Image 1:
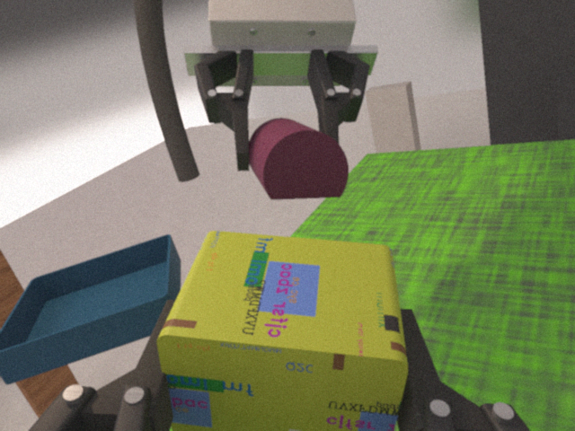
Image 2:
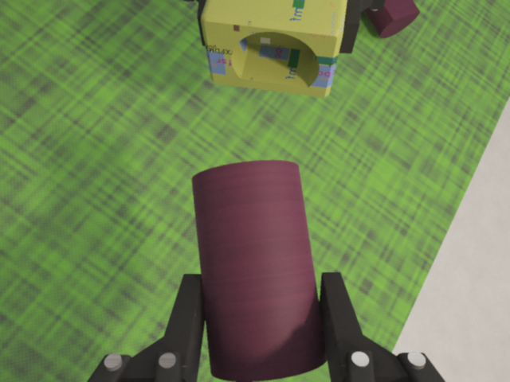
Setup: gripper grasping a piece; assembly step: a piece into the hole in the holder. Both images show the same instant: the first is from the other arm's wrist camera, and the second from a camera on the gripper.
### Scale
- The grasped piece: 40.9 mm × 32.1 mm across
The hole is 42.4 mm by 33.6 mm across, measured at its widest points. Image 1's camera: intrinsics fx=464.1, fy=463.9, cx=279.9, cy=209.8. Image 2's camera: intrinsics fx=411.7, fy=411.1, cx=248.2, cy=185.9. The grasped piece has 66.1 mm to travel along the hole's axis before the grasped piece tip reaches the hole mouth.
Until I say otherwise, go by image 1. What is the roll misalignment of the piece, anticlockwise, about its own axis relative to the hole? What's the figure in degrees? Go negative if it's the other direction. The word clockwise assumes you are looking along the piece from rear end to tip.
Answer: 0

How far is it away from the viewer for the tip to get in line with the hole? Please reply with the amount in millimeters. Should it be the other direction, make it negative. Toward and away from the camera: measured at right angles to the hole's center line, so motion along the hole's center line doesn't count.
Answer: 13.7

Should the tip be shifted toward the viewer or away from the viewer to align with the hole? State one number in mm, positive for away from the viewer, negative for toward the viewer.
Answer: 13.7

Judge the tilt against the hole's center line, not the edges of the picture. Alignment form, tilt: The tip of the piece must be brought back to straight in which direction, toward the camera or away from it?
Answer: The tip must be brought back 18° away from the camera.

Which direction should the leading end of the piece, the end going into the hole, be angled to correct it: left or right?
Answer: left
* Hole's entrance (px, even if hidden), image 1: (288, 290)
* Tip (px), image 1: (306, 174)
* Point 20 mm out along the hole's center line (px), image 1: (293, 257)
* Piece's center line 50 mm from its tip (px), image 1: (286, 157)
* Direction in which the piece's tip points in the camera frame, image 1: [0.17, 0.27, -0.95]
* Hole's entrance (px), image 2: (274, 66)
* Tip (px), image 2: (245, 174)
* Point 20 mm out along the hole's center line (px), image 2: (267, 99)
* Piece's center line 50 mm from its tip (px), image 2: (262, 309)
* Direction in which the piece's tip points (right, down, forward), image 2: [-0.12, -0.98, 0.18]
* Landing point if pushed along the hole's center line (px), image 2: (273, 44)
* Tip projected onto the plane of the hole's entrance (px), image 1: (291, 260)

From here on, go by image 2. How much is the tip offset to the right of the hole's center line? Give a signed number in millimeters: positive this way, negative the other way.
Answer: -2.6
